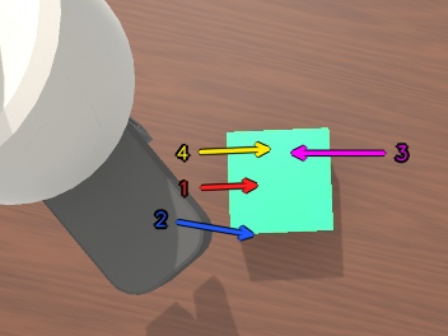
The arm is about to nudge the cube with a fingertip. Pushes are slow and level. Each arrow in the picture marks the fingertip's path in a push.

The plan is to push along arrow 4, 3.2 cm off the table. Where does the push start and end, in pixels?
From [200, 152] to [267, 149]

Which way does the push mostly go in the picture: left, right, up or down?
right

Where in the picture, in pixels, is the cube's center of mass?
[280, 183]

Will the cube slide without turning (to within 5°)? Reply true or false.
false
